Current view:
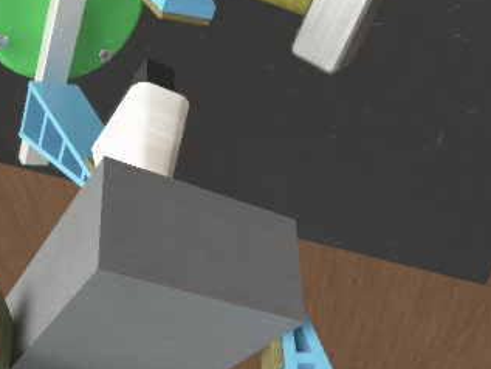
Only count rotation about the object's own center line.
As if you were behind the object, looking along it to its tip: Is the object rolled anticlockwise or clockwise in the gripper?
Clockwise

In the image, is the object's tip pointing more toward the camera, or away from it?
Away

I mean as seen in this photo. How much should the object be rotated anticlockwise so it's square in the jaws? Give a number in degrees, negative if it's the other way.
28

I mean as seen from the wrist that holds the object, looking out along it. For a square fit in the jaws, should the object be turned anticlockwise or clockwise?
Anticlockwise

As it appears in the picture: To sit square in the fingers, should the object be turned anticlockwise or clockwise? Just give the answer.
Anticlockwise
